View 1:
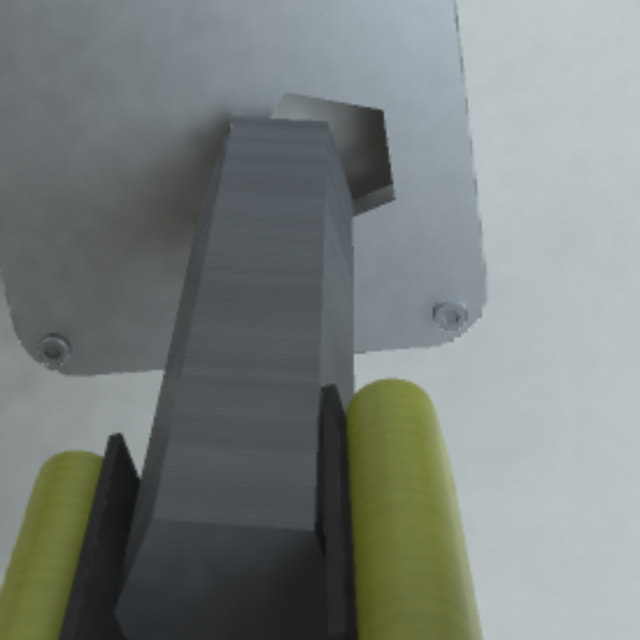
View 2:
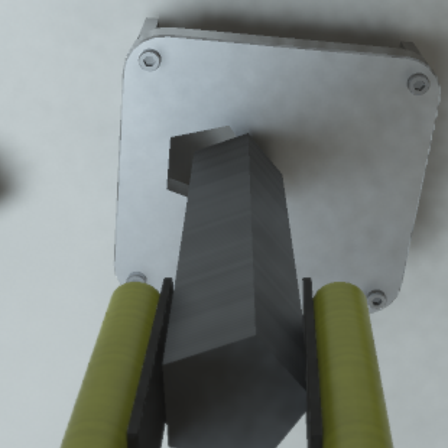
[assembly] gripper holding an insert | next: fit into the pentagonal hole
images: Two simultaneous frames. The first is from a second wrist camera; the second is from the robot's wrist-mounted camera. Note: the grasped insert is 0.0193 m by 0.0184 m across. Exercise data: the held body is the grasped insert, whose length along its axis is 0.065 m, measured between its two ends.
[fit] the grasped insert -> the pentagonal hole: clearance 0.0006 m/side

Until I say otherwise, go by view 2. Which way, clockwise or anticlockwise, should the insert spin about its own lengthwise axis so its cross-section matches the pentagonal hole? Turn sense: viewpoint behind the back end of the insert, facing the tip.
clockwise
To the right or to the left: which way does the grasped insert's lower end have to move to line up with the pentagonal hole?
left
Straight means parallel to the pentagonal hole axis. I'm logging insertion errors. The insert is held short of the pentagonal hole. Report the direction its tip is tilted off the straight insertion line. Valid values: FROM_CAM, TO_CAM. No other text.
FROM_CAM
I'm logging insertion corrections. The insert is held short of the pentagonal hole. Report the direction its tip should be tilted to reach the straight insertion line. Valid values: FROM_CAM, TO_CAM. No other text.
TO_CAM
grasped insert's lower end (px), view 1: (278, 175)
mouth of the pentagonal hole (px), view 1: (322, 162)
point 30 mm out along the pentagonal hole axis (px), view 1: (311, 280)
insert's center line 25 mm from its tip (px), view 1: (266, 292)
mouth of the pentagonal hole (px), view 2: (209, 167)
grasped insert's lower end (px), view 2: (234, 176)
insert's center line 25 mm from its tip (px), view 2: (233, 237)
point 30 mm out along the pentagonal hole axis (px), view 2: (202, 253)
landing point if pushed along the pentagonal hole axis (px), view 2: (234, 169)
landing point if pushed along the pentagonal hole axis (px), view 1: (280, 166)
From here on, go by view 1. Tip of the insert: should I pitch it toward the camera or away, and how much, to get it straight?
Away, 5°
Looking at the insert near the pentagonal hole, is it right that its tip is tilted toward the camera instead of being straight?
Yes
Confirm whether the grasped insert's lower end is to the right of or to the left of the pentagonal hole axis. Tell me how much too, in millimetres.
5.3 mm left
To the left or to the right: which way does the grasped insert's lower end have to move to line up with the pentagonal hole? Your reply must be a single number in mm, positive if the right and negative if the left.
5.3
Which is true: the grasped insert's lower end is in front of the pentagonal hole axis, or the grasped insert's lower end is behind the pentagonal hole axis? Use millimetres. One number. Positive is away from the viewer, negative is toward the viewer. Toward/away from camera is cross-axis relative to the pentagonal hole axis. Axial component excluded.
1.4
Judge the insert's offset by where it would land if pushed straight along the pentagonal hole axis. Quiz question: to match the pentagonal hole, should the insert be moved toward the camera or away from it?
Toward it
